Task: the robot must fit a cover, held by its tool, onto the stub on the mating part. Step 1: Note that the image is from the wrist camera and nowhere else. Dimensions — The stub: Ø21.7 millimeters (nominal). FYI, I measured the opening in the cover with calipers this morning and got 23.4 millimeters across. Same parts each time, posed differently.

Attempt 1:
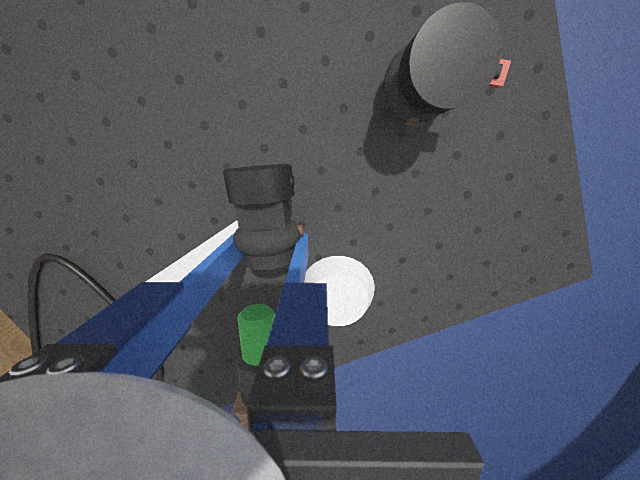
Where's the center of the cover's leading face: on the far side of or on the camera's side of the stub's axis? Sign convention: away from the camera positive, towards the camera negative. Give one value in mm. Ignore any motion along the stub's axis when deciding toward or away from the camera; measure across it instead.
10.3
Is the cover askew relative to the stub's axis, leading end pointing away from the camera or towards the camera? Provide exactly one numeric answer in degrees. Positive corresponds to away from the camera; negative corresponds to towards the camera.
1
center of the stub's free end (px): x=255, y=312

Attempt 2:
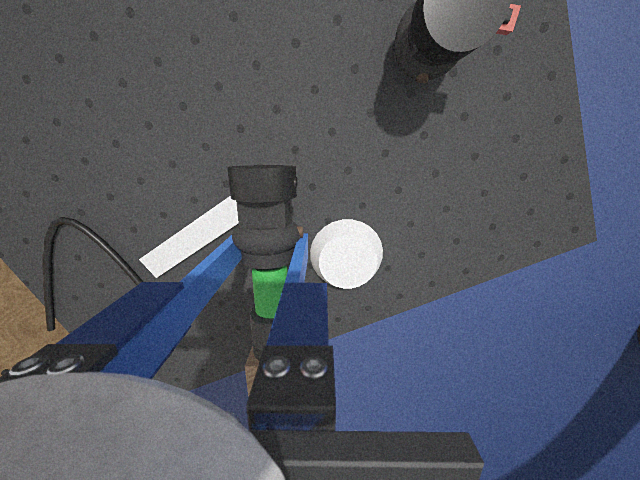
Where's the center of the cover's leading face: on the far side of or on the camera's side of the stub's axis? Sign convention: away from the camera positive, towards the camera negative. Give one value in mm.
0.0
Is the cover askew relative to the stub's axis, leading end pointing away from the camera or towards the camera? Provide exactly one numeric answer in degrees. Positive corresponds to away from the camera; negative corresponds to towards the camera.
0
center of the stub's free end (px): x=269, y=266

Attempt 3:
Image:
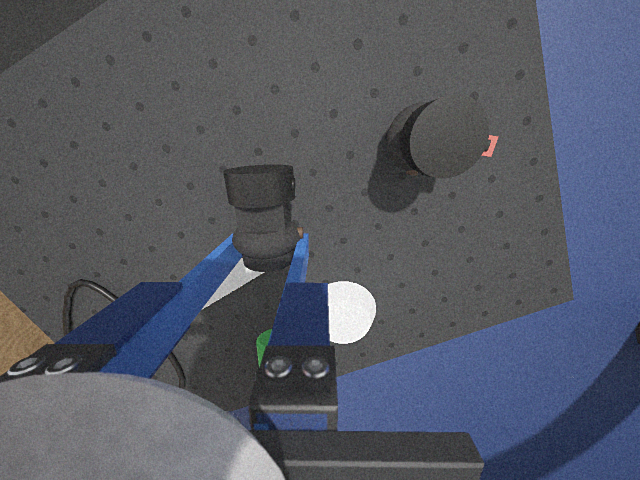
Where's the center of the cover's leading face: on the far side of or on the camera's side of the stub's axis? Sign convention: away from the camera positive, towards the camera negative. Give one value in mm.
2.3
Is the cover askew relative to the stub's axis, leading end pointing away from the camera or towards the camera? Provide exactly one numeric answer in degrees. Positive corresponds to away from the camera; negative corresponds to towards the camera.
1
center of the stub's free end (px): x=272, y=337

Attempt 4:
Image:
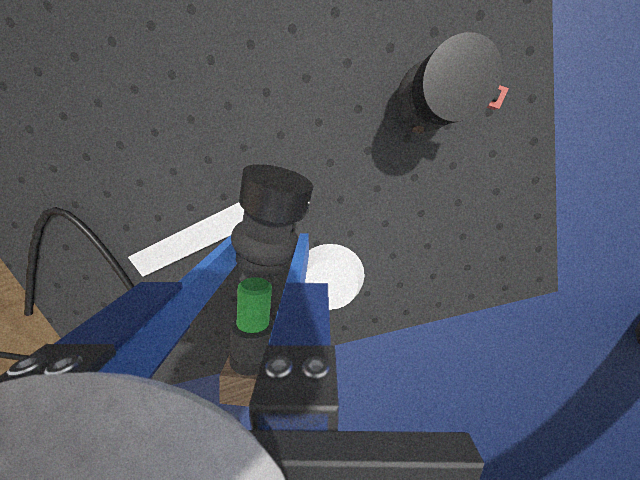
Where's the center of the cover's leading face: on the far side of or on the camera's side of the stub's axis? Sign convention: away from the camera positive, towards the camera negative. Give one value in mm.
-3.4
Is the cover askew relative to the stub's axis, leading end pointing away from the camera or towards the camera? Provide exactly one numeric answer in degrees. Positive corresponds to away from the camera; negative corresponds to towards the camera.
14
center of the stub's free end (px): x=255, y=283

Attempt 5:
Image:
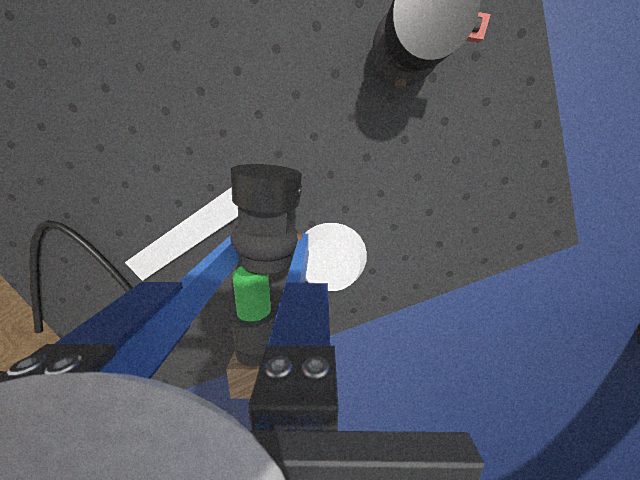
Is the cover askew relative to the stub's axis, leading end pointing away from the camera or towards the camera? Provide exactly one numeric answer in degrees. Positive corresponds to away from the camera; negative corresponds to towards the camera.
9
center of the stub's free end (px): x=250, y=269

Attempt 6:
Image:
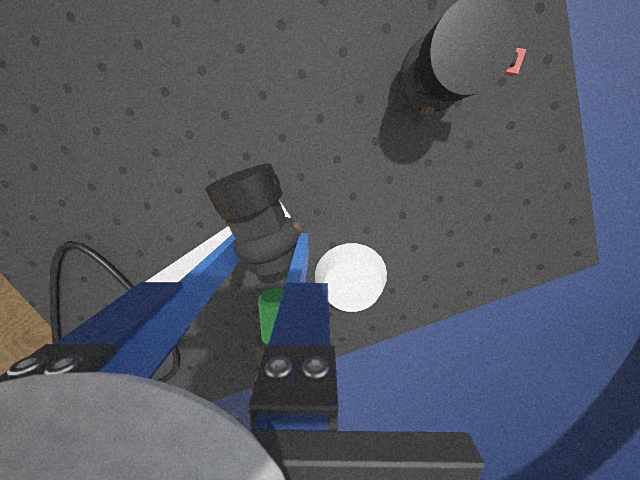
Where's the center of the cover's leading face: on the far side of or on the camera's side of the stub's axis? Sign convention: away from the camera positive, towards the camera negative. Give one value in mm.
4.9
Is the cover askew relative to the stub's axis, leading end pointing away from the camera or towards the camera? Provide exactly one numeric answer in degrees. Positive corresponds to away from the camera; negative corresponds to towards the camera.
5
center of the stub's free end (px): x=275, y=294

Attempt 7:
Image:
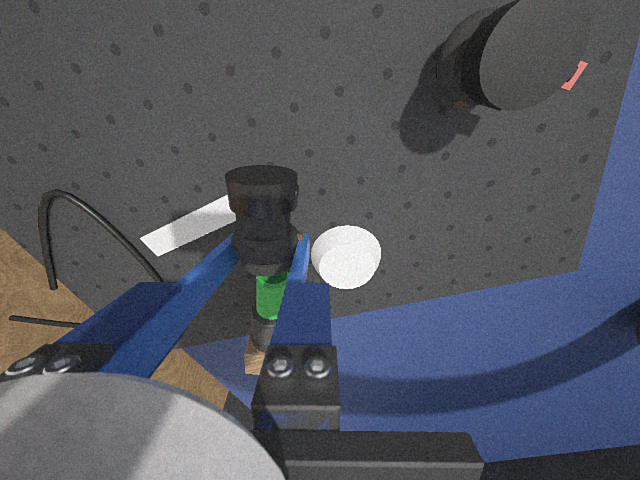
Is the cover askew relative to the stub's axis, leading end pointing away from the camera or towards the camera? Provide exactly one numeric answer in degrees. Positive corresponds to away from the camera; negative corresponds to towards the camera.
-2
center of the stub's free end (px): x=273, y=274

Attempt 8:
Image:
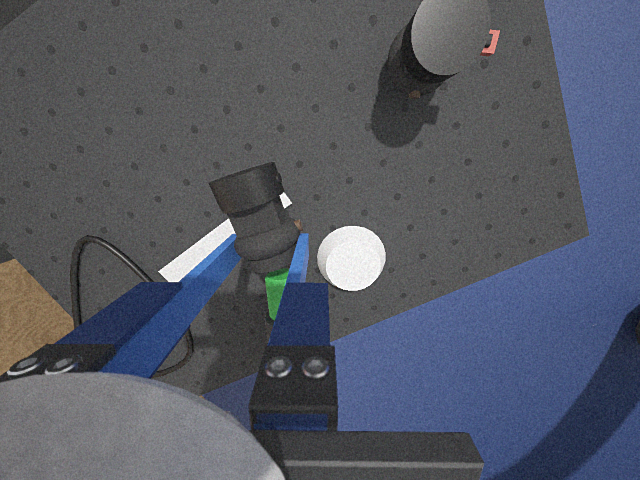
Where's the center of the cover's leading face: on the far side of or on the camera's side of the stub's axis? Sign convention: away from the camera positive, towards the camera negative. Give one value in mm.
-10.3
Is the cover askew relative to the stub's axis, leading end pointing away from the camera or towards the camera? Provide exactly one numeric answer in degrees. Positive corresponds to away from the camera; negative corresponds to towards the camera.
1
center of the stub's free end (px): x=280, y=273
